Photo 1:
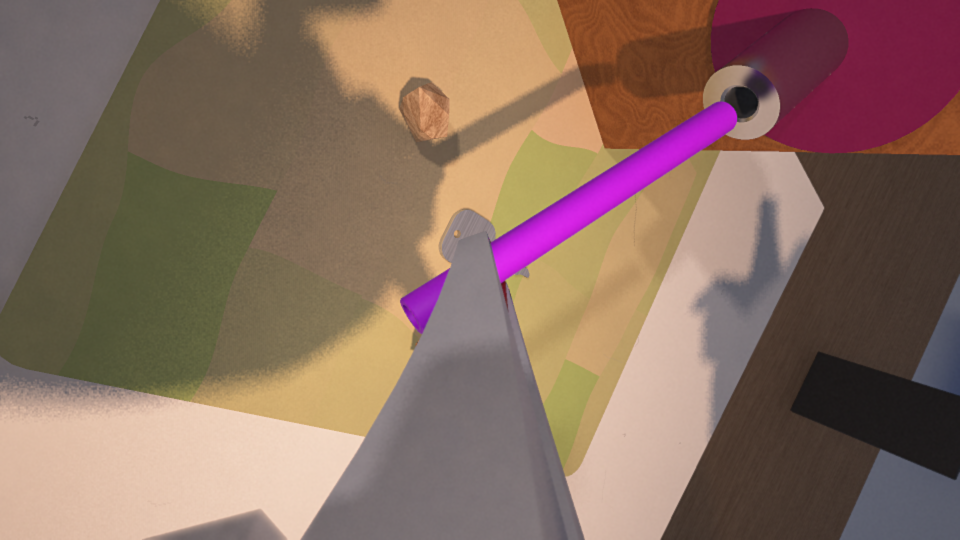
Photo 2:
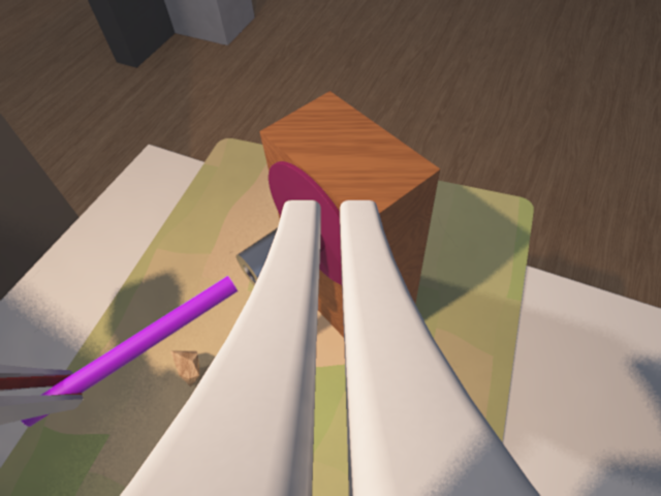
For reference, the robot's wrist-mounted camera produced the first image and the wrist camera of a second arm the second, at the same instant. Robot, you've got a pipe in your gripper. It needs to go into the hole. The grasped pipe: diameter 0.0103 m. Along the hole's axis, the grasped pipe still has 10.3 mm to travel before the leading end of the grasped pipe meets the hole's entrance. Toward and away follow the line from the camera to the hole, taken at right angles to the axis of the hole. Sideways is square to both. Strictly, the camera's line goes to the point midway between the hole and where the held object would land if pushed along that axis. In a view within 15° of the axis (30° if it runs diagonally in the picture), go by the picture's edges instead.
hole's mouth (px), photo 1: (739, 104)
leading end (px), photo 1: (722, 117)
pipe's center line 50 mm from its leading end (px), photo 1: (609, 189)
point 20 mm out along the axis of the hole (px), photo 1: (703, 134)
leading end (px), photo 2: (233, 283)
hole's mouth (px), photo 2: (249, 273)
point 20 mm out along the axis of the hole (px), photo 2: (218, 295)
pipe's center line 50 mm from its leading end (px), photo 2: (149, 337)
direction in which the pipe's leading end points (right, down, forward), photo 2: [0.81, -0.53, 0.25]
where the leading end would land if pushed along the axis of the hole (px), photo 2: (248, 272)
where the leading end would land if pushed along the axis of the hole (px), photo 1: (740, 101)
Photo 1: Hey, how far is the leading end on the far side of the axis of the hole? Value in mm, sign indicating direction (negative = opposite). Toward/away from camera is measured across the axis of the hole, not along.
-0.8
